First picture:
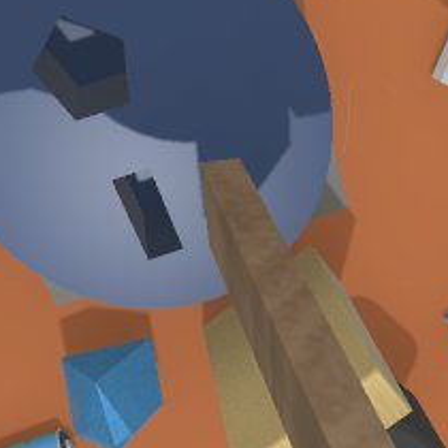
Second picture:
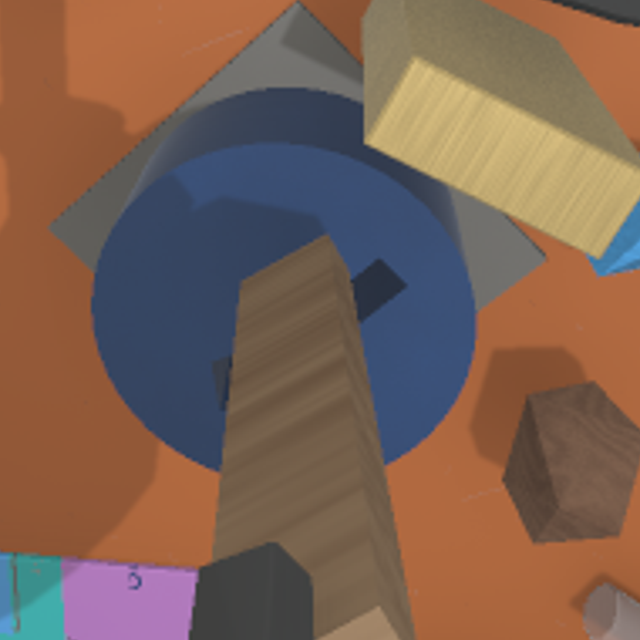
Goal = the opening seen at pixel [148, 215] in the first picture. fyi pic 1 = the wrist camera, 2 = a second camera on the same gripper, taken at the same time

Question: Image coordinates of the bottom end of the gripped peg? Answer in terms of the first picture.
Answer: (223, 203)
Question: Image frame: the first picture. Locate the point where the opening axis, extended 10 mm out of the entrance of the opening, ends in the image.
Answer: (150, 230)
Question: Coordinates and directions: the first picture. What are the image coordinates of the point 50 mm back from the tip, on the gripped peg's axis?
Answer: (279, 322)
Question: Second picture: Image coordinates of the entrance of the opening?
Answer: (358, 299)
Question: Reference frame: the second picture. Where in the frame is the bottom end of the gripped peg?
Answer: (294, 275)
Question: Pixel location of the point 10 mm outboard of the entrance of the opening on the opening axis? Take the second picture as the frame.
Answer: (358, 325)
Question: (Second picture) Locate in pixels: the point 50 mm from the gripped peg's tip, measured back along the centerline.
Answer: (299, 401)
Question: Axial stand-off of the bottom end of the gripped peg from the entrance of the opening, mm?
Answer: 12.0 mm
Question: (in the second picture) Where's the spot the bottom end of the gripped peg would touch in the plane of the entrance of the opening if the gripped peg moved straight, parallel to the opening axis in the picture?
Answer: (298, 247)
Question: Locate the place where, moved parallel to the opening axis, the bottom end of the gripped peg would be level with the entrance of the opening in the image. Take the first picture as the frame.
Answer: (218, 187)
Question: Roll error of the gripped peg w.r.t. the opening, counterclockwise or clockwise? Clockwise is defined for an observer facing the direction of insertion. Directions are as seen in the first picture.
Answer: Clockwise
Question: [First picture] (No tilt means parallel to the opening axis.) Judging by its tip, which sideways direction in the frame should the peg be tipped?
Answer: Right
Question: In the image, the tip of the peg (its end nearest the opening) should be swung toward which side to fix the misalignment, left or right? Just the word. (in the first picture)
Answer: right
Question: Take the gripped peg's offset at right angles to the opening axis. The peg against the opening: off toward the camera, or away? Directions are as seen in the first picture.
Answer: toward the camera
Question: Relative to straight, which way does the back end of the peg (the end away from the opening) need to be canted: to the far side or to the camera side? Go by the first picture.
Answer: Camera side
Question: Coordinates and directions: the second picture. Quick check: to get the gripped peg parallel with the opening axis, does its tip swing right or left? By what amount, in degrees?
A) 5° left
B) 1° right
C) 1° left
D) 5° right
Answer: D
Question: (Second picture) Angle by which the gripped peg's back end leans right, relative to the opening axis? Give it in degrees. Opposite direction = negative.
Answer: +5
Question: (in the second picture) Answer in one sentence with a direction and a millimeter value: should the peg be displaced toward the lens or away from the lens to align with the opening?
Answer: It should be displaced 12.4 mm away from the lens.
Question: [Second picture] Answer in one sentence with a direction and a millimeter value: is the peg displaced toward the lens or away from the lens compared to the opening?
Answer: It is displaced 12.4 mm toward the lens.
